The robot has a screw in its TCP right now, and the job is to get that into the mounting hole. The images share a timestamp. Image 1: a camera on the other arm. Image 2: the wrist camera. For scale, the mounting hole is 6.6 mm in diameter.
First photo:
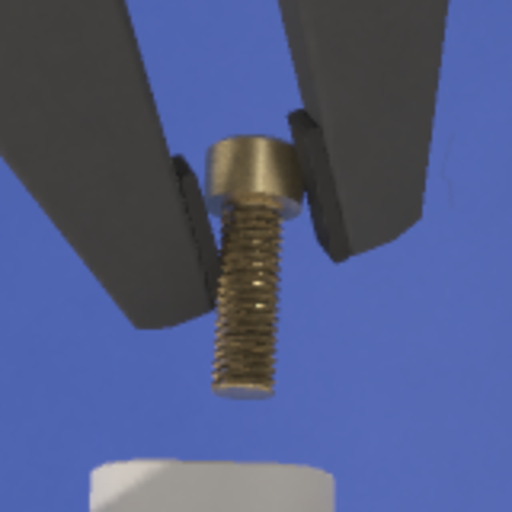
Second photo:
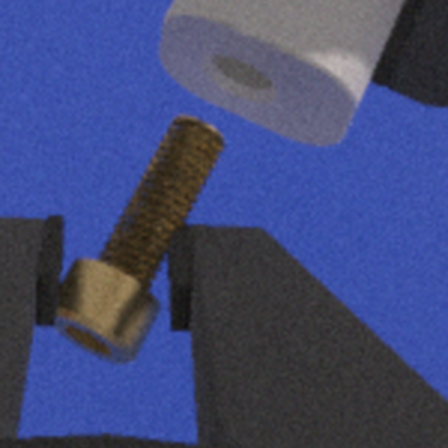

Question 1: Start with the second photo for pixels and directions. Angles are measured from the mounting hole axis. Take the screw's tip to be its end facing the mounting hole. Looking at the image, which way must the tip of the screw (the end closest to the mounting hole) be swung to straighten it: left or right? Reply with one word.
left

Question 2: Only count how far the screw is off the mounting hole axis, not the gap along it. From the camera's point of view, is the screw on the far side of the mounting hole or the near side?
The near side

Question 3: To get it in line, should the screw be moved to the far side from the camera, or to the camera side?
To the far side from the camera, 1.9 mm.

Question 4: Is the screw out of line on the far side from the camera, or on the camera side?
On the camera side, 1.9 mm.

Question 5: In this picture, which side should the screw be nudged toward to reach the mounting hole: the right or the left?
It should be nudged toward the right.

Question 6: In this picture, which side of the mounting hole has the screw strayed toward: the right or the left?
It has strayed toward the left.

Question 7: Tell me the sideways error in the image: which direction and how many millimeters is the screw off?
Left, 1.2 mm
